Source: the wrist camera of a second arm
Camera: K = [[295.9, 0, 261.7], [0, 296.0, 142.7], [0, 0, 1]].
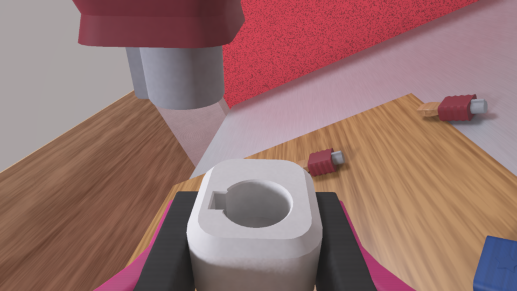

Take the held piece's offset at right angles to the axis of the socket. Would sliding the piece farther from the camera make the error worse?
Yes
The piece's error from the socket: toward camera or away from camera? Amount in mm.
Away from camera, 2 mm.
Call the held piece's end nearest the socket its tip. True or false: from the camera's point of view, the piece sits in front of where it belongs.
False
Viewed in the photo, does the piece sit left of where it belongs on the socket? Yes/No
Yes
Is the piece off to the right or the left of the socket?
It's off to the left.
